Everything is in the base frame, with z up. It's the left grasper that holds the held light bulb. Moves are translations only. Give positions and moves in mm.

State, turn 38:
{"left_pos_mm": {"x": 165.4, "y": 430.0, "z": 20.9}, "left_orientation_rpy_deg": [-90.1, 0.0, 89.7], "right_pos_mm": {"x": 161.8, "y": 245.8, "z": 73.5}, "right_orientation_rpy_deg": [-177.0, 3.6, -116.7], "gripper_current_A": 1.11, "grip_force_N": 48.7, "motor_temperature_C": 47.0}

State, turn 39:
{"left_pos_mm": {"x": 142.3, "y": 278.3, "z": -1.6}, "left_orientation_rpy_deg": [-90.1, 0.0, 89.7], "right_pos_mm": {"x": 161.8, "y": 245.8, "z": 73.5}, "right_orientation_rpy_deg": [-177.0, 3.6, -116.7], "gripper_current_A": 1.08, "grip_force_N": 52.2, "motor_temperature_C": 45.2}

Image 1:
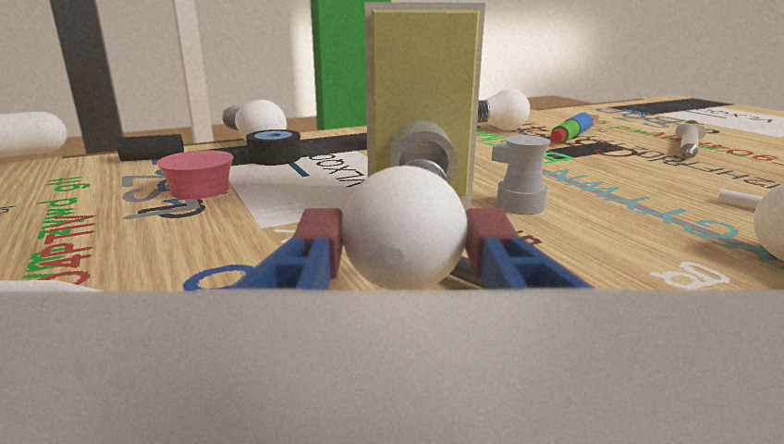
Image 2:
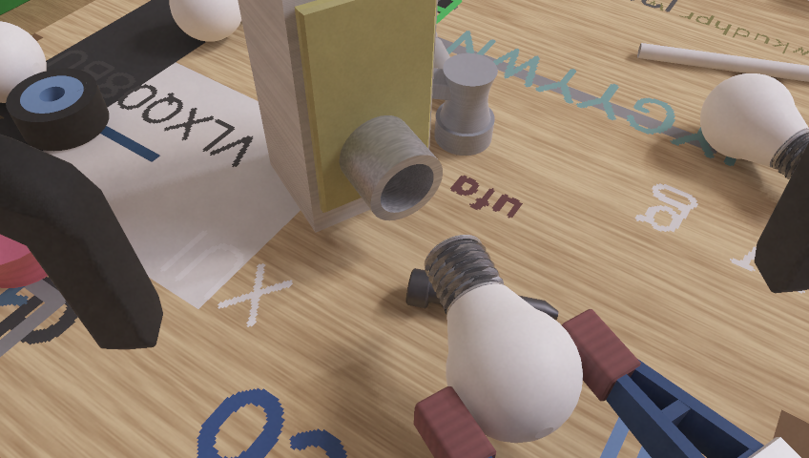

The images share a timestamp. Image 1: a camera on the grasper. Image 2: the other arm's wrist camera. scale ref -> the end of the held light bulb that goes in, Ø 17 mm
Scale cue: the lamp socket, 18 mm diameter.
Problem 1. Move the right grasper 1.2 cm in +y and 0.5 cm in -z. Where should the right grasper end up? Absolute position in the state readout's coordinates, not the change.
{"x": 161.8, "y": 257.8, "z": 68.5}
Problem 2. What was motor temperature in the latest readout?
45.2 C
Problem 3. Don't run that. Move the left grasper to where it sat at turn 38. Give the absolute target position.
{"x": 165.4, "y": 430.0, "z": 20.9}
